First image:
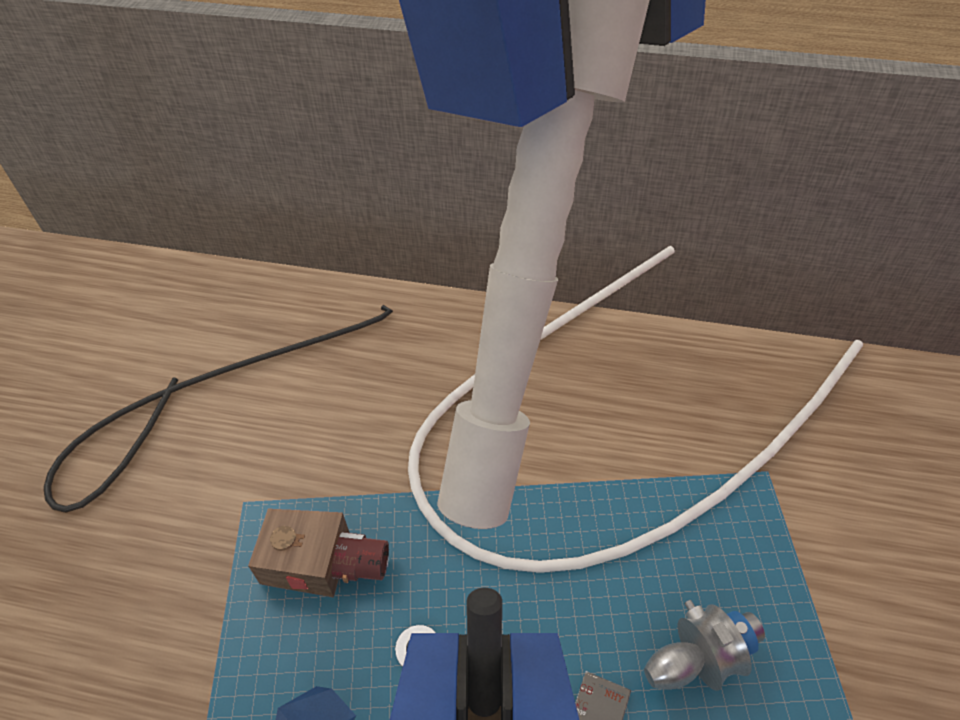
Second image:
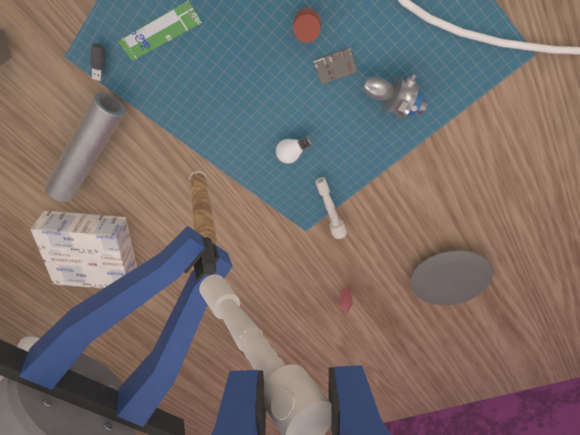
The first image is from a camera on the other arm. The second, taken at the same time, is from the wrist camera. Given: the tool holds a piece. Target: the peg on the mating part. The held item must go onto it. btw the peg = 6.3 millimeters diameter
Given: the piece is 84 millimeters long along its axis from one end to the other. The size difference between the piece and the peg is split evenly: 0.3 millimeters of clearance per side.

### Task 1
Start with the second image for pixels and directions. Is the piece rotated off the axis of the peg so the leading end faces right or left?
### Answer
Left
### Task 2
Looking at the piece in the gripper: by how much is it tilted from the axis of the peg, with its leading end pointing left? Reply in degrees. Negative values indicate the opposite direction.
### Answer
16
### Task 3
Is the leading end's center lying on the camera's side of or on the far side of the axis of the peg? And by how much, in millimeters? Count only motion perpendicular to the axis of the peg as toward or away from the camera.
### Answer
2.8 mm to the camera's side
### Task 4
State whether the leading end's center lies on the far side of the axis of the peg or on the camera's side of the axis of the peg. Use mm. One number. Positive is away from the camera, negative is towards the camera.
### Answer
-2.8
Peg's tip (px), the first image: (484, 597)
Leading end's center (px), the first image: (472, 510)
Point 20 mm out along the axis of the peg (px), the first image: (484, 508)
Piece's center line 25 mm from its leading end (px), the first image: (503, 369)
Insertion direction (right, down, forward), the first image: [0.00, 0.87, 0.49]
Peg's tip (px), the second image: (209, 270)
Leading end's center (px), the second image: (212, 286)
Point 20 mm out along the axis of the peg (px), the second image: (213, 294)
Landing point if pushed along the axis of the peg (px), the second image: (209, 265)
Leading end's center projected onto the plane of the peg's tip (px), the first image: (473, 588)
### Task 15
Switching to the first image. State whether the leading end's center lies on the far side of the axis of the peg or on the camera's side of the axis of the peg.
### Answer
Far side
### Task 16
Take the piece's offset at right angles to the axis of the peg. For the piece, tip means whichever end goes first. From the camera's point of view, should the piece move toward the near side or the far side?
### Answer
Toward the near side.
